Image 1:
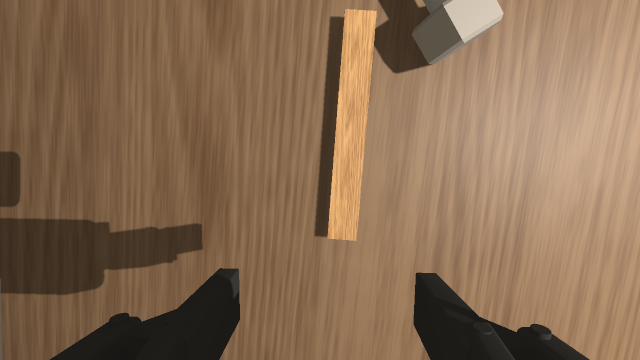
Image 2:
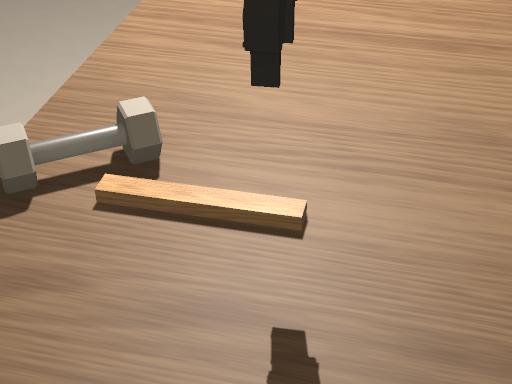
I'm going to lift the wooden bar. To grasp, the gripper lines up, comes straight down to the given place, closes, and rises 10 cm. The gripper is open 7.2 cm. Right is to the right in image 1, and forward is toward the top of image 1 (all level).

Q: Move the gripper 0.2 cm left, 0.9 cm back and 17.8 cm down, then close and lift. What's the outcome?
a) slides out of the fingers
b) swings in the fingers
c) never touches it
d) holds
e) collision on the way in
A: d
